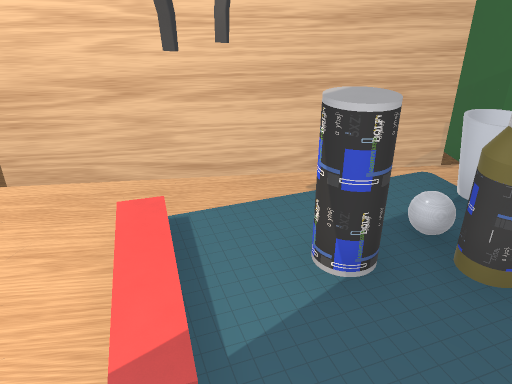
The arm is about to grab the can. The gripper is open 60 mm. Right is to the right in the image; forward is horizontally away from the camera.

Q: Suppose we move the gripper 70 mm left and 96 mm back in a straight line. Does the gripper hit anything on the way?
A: No.
